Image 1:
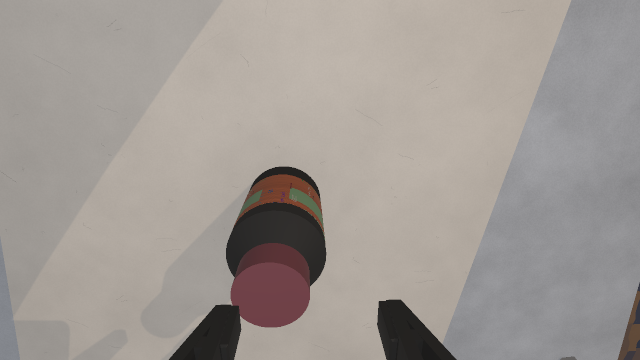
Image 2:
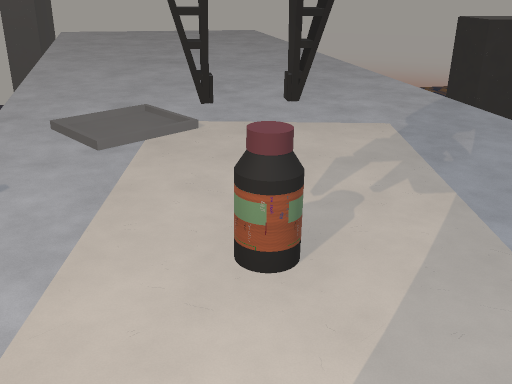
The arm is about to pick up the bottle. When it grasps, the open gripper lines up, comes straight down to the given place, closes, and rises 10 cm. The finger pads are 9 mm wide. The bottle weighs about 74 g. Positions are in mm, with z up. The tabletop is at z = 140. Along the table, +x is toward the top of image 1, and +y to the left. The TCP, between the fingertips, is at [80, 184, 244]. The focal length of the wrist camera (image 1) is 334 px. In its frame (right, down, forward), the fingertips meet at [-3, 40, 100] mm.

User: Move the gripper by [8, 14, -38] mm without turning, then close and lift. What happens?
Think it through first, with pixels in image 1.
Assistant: Open fingertips: [219, 231] and [323, 228]
Their height above the table: 66 mm
Way in: clear.
The fingers overlap it by 20 mm from their tips.
They meet a corner or a slope.
That's too steep for friction to hold.
Answer: It slips out of the fingers as they lift.

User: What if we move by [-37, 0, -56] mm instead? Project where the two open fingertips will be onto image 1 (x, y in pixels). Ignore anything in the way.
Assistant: [267, 294] and [350, 291]

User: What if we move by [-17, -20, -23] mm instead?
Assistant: [307, 306] and [413, 303]

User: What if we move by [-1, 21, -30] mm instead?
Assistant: [198, 262] and [306, 259]

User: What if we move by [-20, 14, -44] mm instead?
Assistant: [230, 282] and [323, 279]

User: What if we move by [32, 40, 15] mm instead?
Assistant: [30, 253] and [219, 249]
